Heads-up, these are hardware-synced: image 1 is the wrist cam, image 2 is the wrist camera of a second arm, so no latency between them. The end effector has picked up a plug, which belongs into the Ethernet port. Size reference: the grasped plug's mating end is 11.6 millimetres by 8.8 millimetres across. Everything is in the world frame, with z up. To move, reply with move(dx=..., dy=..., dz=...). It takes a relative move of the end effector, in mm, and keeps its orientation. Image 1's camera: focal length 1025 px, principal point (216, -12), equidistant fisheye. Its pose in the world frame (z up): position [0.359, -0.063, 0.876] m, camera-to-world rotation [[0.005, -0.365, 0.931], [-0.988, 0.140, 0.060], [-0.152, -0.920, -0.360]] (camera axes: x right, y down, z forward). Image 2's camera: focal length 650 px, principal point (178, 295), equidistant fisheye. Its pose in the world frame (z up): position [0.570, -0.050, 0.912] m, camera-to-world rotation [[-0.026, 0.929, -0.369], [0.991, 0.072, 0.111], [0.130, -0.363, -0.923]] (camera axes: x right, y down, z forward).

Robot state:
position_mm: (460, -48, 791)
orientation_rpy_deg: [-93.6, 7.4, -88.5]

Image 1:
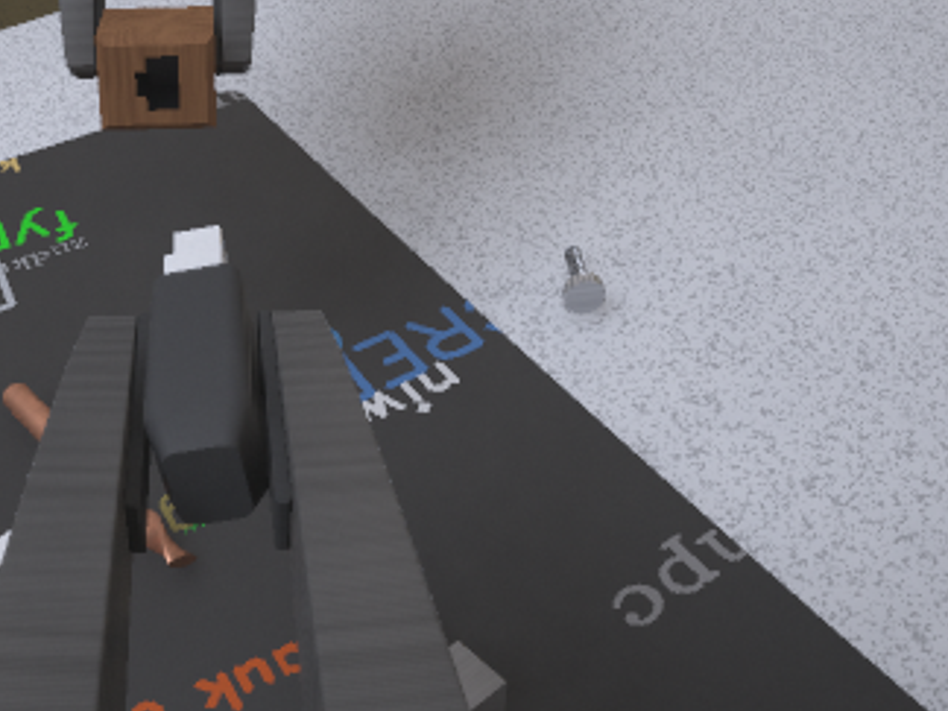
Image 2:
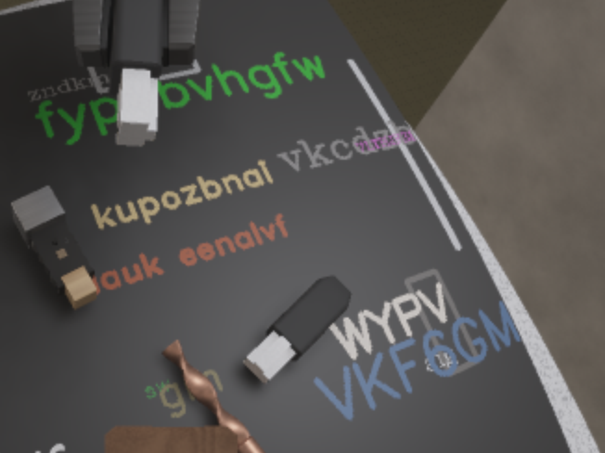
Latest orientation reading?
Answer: [-93.6, 7.4, -88.5]
